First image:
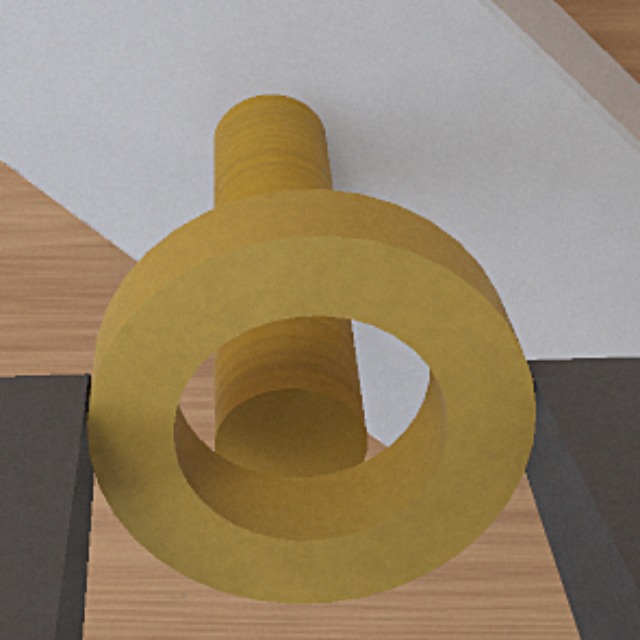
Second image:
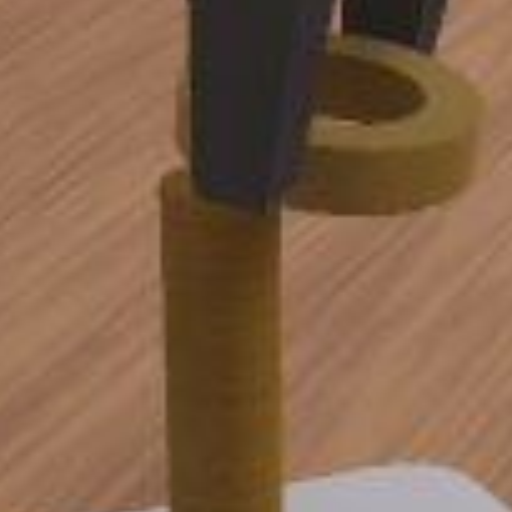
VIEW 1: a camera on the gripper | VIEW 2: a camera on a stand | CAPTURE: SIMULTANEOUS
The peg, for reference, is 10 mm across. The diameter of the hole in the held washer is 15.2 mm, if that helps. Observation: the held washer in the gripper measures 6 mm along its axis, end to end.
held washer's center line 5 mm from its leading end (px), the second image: (331, 96)
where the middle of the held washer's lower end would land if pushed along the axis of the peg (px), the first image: (297, 333)
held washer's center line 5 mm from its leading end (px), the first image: (308, 424)

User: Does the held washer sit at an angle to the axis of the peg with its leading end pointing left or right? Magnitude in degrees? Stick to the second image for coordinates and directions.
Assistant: left, 6.8°

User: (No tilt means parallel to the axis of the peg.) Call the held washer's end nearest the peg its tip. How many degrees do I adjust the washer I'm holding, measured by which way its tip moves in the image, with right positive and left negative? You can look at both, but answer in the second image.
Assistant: 6.8°
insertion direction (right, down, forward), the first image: [0.04, -0.56, 0.83]
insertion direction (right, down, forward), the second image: [-0.02, 0.91, 0.42]
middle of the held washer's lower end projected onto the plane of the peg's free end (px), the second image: (324, 196)

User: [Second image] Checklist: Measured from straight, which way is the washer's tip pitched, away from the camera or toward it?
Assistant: The tip is pitched 4.4° away from the camera.

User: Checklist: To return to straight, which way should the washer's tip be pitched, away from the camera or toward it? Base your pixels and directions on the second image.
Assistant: The tip should be pitched 4.4° toward the camera.

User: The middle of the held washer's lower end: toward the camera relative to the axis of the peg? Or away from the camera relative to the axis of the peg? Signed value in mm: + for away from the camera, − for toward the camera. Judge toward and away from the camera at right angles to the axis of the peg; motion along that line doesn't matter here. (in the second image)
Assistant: -4

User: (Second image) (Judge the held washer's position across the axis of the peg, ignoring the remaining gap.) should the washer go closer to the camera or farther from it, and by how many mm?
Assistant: farther from the camera, 4 mm
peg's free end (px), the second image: (219, 181)
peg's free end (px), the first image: (290, 445)
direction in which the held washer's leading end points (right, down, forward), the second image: [-0.14, 0.87, 0.48]
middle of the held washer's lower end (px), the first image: (301, 374)
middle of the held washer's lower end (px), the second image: (324, 153)
